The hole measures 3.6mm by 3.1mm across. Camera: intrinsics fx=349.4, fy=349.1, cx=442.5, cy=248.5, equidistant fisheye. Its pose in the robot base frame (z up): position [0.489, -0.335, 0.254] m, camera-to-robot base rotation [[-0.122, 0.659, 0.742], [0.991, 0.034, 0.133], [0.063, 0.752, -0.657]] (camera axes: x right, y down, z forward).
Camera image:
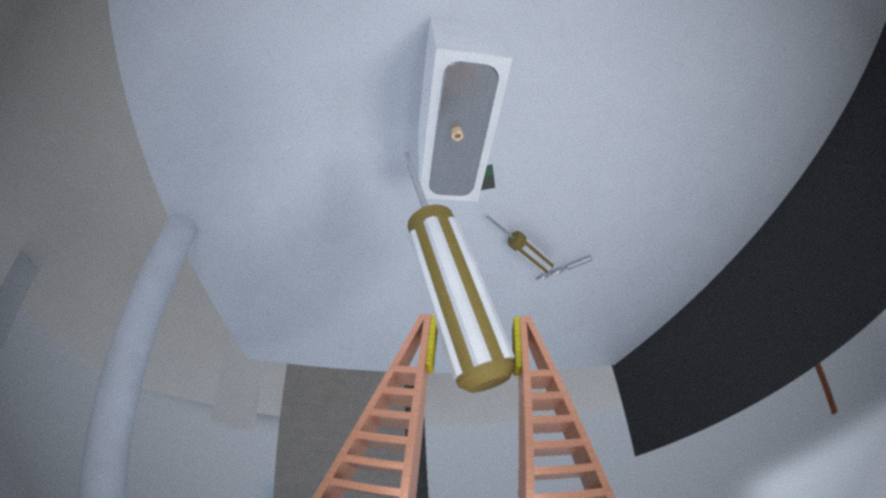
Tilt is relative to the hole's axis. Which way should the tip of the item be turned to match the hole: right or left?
Right

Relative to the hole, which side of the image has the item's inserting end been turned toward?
Left

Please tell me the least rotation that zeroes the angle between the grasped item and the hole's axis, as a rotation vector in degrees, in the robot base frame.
[13, -3, 0]

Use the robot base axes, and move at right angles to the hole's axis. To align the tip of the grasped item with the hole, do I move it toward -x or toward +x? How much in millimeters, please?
-x, 9.2 mm

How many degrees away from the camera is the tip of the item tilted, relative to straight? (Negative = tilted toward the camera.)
-5°

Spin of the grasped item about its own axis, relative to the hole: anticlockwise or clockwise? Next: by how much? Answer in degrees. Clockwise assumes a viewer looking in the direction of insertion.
Hard to tell from this view: probably between 20 degrees clockwise and 25 degrees anticlockwise. A closer look or another angle would help.

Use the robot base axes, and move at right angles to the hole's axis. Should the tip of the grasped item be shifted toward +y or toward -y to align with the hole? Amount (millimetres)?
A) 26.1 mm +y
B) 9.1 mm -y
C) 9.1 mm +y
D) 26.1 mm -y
A

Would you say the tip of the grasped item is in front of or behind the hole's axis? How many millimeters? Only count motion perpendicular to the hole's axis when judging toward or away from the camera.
Behind, 4.8 mm

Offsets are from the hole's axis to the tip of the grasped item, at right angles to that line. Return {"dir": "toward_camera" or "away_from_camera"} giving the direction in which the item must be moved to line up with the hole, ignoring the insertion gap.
{"dir": "toward_camera"}

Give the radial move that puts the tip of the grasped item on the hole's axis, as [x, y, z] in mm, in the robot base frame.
[-9.2, 26.1, 0.0]

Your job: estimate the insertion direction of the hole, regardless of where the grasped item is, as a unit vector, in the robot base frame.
[0.00, 0.00, -1.00]
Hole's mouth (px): (457, 135)
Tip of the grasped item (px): (405, 154)
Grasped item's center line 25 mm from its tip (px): (417, 185)
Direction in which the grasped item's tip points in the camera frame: [-0.28, -0.77, 0.57]
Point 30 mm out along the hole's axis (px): (463, 169)
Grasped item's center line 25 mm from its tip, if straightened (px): (405, 183)
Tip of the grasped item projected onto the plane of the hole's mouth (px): (406, 147)
